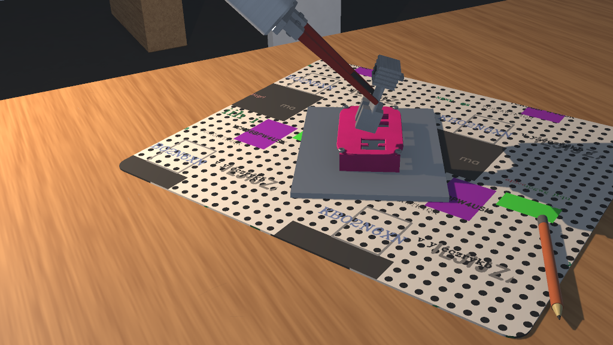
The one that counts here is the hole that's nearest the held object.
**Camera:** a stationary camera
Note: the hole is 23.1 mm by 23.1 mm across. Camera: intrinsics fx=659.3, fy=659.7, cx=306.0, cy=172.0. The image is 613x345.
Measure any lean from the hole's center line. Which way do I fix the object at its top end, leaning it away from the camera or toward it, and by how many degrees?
Away from the camera, 7°
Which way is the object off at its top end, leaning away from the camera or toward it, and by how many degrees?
Toward the camera, 7°
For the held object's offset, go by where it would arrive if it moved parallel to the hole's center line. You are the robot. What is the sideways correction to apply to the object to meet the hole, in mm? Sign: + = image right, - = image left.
+8.9 mm
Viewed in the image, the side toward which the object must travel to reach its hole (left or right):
Right
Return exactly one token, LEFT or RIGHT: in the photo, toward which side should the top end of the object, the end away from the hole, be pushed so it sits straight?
LEFT
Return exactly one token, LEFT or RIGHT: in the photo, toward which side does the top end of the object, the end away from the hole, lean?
RIGHT
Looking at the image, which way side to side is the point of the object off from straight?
Left
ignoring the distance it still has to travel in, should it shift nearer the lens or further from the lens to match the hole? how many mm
further from the lens, 6.1 mm
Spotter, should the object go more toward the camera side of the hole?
No
